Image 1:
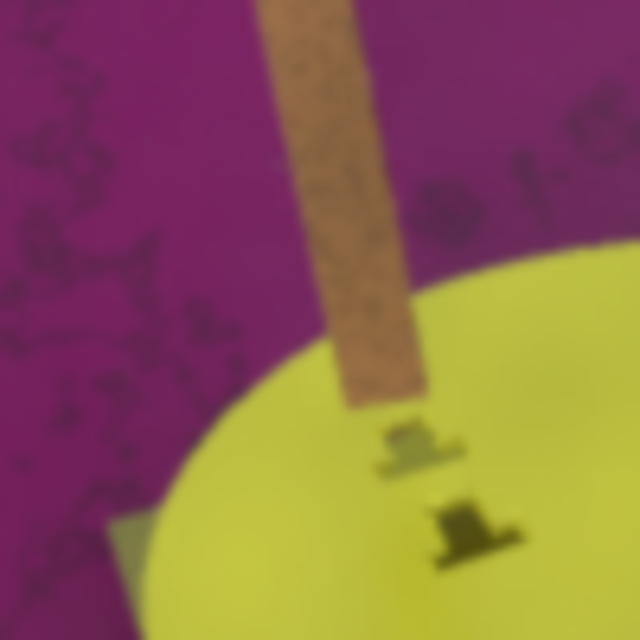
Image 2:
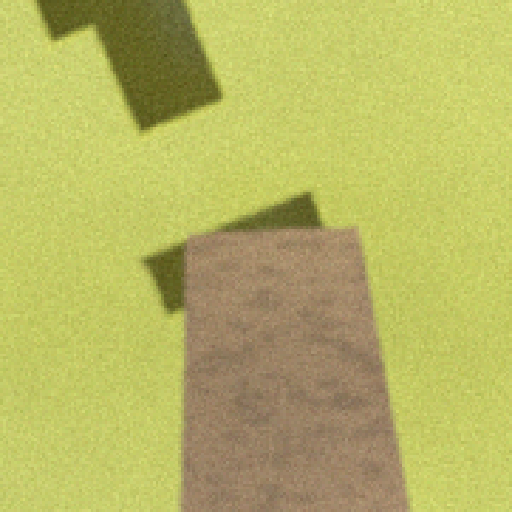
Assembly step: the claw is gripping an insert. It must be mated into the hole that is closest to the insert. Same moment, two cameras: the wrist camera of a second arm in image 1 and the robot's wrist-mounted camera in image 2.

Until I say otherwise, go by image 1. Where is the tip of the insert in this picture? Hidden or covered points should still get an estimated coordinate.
(389, 385)

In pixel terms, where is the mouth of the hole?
(411, 443)

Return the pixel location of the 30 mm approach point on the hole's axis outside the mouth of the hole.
(378, 240)

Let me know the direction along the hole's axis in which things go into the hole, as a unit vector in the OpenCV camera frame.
[0.15, 0.91, 0.39]

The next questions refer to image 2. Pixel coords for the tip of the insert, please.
(274, 312)

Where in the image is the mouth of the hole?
(259, 309)

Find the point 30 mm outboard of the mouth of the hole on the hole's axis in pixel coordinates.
(240, 429)

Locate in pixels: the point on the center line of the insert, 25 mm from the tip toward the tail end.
(287, 473)

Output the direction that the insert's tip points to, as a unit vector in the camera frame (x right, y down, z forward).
[0.01, -0.43, 0.90]

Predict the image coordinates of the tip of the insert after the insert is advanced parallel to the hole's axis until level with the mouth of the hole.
(279, 276)

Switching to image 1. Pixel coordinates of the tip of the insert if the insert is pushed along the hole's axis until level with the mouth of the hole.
(400, 454)

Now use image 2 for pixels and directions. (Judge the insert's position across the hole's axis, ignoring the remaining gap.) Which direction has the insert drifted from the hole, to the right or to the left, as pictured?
It has drifted to the right.

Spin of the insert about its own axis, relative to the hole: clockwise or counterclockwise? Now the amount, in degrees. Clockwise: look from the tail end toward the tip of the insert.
clockwise, 20°

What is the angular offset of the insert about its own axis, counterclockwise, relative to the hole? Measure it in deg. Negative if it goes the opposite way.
-20

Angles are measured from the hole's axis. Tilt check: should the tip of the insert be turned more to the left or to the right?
right

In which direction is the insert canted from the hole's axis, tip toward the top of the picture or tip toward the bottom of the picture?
up

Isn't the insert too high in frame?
Yes

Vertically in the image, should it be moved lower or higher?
Lower
